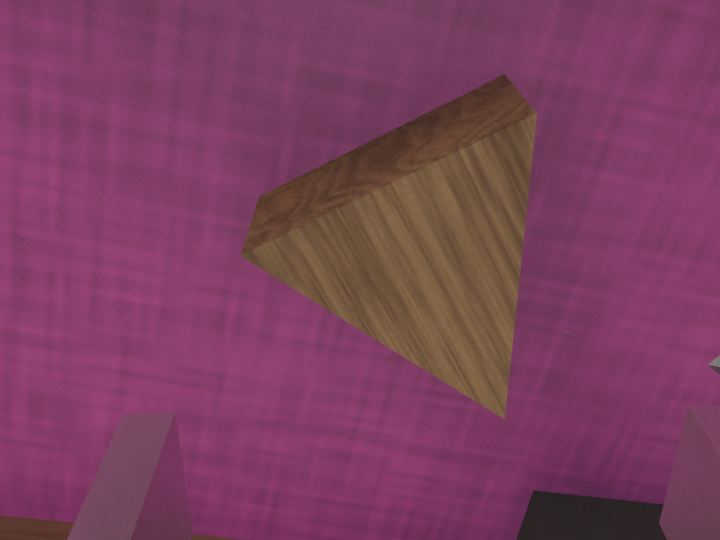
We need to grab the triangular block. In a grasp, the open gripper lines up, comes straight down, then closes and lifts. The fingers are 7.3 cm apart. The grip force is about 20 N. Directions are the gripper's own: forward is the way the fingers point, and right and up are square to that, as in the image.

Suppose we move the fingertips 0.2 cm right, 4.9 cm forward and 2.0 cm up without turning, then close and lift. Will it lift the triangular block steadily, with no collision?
Yes

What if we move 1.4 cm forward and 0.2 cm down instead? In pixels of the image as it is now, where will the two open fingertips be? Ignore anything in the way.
[204, 421] and [636, 415]

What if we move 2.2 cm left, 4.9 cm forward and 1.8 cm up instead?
[114, 229] and [480, 225]
